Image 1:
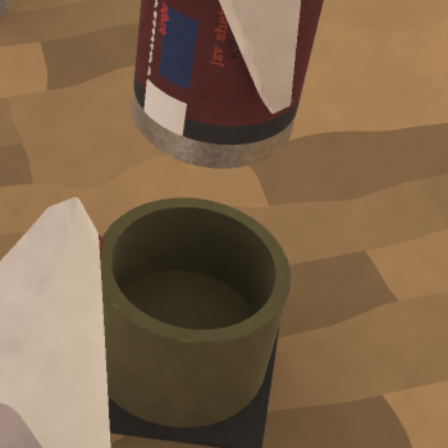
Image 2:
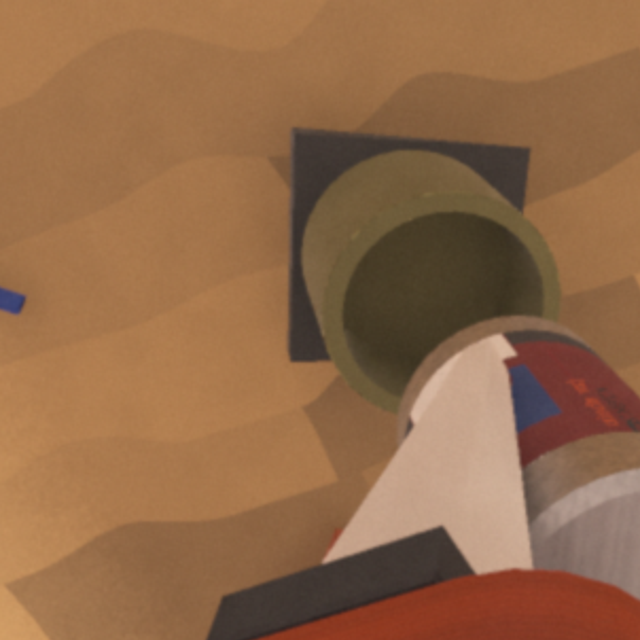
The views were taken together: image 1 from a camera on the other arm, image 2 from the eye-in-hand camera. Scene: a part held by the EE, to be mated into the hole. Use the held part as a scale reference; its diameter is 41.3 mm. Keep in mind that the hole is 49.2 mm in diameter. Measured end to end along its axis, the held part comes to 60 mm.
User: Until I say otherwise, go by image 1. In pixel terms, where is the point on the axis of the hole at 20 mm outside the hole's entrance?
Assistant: (202, 217)
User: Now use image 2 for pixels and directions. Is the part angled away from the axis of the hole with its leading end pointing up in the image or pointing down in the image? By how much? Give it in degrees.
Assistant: down, 1 degree
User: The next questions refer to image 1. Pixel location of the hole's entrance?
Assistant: (194, 265)
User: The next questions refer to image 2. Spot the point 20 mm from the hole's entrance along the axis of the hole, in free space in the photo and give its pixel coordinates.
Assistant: (468, 344)
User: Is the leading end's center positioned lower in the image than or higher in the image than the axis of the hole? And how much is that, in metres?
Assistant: higher, 0.0005 m
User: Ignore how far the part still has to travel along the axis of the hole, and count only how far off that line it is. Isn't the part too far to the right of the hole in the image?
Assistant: No
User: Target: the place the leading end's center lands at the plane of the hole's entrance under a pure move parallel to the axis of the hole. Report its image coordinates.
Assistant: (437, 310)
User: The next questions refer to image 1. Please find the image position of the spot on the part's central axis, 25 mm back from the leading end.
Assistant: (225, 36)
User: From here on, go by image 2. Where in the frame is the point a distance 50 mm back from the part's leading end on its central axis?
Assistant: (603, 566)
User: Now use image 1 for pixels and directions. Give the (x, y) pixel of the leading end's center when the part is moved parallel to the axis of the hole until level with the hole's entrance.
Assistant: (187, 263)
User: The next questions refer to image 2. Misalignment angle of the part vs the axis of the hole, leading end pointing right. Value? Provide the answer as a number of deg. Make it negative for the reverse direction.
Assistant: 0
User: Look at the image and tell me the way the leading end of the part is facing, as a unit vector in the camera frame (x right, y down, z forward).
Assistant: [-0.33, -0.38, 0.86]
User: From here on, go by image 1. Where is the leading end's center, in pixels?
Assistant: (211, 120)
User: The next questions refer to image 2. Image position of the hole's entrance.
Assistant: (446, 311)
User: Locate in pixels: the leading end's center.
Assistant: (503, 414)
